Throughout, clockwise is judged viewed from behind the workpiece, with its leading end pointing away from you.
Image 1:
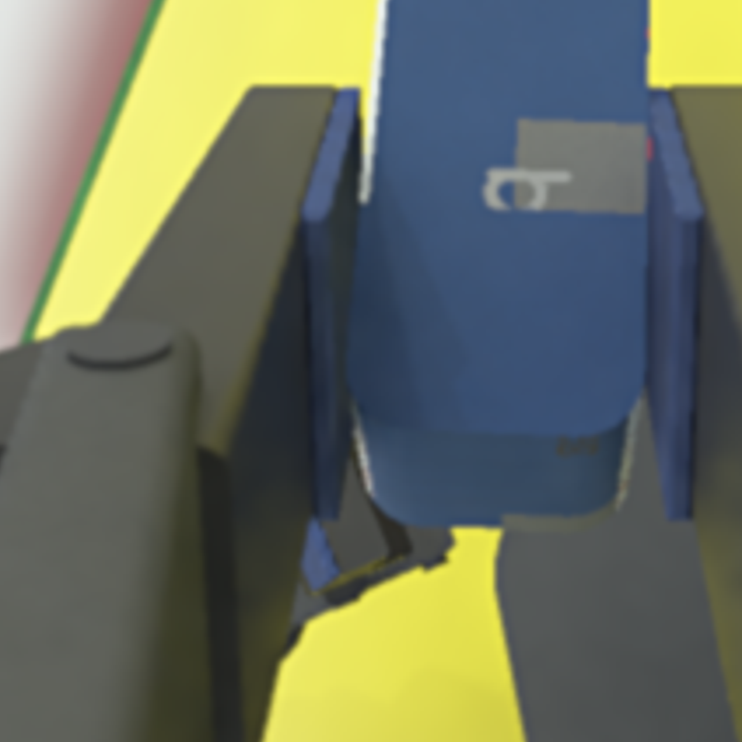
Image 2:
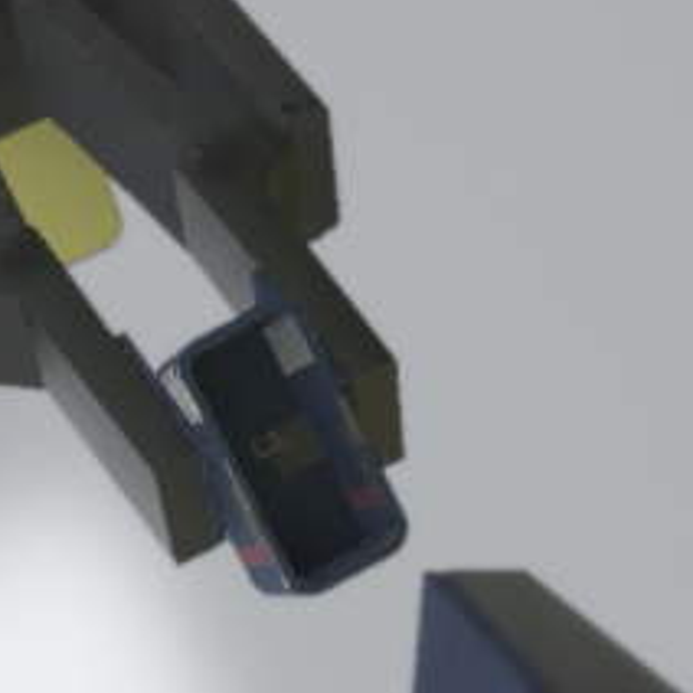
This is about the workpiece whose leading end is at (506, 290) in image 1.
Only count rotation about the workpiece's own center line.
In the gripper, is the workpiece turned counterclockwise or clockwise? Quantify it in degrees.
clockwise, 3°

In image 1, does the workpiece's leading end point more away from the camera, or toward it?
away
